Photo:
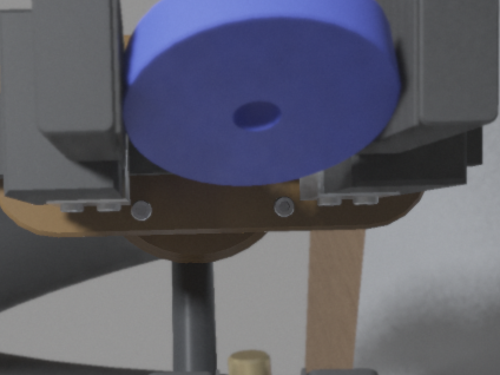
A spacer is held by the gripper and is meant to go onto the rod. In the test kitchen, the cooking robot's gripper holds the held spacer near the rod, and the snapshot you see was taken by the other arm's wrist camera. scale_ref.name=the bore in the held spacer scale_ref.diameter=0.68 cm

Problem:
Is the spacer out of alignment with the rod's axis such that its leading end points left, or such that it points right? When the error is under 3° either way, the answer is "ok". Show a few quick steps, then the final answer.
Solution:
Leading end at [256, 116]
10 mm back along its center line: [253, 60]
If it were straight, that would be at [250, 42]
The difference has a component of 1.7 px right
At about 7.15 px/mm, that's 1.7 / 7.15 = 0.2 mm
Its tail end leans asin(0.2 / 10) = 1° that way, so its leading end points left
So: ok
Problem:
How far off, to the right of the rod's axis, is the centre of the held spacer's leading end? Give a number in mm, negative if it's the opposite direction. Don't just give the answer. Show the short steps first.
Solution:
Leading end at [256, 116], rod at [248, 354]
Gap along the axis ≈ 34.6 mm
Pushed straight on, it lands at [276, 354]
Its miss has a component of 28.1 px right
Scale that way ≈ 6.8 px/mm
Offset = 28.1 / 6.8 = 4.1 mm
So: 4.1
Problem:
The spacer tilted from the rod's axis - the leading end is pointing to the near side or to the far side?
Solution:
Near side
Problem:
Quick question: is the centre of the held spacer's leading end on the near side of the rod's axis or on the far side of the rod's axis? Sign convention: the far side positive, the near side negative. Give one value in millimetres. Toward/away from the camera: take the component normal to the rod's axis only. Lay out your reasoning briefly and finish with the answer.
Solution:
Leading end at [256, 116], rod at [248, 354]
Gap along the axis ≈ 34.6 mm
Pushed straight on, it lands at [276, 354]
Its miss has a component of 1.0 px to the near side
Scale that way ≈ 1.87 px/mm
Offset = 1.0 / 1.87 = 0.5 mm
So: -0.5
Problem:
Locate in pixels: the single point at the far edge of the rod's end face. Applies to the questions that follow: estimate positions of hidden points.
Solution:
[248, 349]
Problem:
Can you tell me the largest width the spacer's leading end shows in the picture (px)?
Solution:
280
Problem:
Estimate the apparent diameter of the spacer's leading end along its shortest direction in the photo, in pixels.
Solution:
169
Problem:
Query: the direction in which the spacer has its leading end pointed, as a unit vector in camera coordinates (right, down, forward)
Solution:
[-0.01, 0.92, -0.40]
